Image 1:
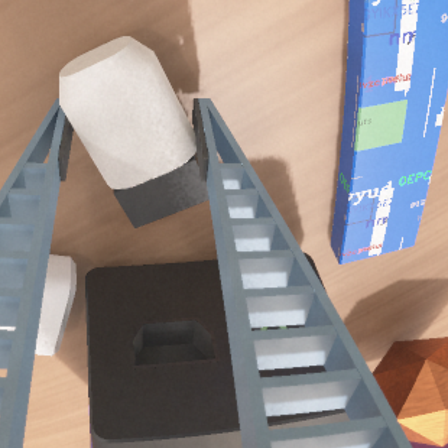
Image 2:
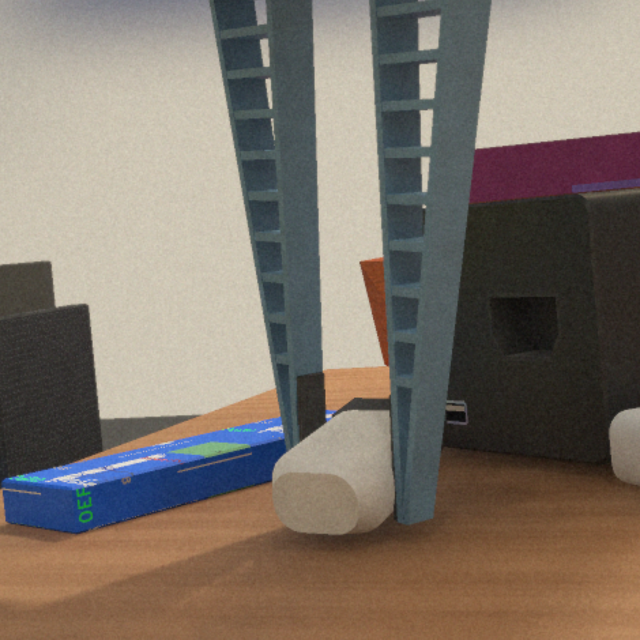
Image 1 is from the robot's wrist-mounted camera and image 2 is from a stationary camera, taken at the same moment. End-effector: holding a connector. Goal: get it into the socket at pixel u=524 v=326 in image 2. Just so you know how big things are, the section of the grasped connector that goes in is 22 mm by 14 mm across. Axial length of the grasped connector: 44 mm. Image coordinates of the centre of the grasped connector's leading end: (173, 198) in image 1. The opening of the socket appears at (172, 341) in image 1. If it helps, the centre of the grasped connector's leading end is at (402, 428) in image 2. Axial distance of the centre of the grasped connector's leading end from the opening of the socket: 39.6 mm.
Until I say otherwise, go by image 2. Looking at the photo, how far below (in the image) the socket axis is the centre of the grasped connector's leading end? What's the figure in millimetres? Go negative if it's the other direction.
17.6

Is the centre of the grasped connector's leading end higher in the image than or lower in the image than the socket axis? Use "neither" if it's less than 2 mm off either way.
Lower

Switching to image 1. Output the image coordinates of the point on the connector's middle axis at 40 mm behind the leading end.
(102, 70)

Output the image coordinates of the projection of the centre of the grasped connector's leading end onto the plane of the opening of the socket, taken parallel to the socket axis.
(167, 294)

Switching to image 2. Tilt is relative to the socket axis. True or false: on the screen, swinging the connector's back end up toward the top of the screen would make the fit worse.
False

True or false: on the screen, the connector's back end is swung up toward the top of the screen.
False

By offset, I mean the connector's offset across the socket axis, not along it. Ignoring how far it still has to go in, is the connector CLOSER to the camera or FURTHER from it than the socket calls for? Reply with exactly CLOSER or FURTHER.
FURTHER

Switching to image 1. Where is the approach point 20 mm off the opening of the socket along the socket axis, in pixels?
(176, 299)

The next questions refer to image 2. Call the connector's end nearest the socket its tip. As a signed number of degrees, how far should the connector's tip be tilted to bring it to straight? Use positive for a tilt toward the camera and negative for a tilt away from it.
+24°

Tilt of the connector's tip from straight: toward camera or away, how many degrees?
Away, 24°

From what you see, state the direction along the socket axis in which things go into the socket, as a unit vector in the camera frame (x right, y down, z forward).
[0.78, -0.09, 0.62]

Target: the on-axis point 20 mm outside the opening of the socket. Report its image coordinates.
(462, 337)

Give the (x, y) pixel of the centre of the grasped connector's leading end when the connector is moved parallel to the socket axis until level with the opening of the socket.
(528, 400)

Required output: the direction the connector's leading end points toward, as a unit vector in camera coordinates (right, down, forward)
[0.40, -0.23, 0.89]

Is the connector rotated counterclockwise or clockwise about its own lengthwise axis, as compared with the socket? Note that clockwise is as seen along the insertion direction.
Clockwise

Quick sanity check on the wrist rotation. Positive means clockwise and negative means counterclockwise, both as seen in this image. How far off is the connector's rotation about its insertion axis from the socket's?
5°
